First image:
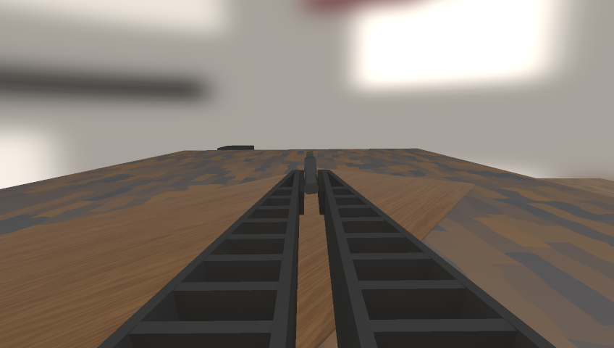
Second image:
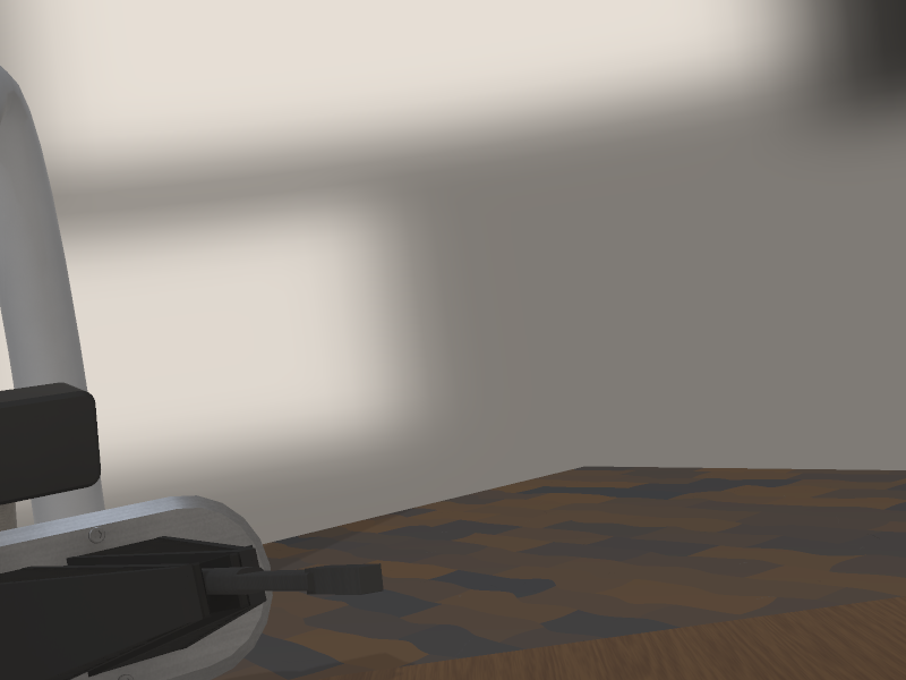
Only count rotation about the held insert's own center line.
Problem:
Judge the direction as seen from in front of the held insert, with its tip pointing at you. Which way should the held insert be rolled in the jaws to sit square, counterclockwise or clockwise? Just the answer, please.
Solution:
counterclockwise
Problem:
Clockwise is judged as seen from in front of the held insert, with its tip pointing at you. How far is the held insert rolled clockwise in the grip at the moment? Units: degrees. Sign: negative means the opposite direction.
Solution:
6
